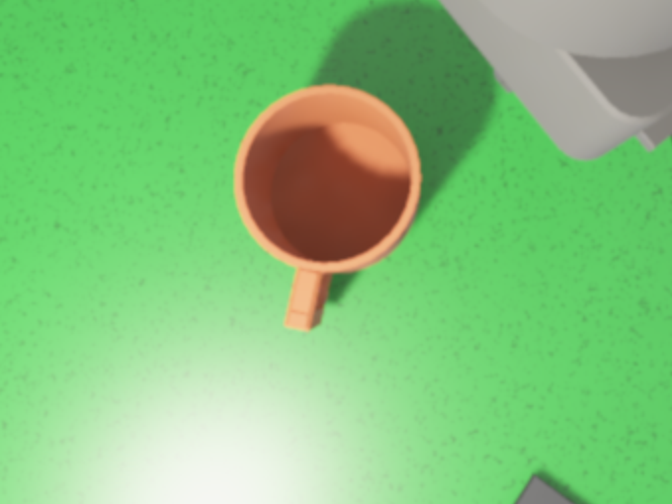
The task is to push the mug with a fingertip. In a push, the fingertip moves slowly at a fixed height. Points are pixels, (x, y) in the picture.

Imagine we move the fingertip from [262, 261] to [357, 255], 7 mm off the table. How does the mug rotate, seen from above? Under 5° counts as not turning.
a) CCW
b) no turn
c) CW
a
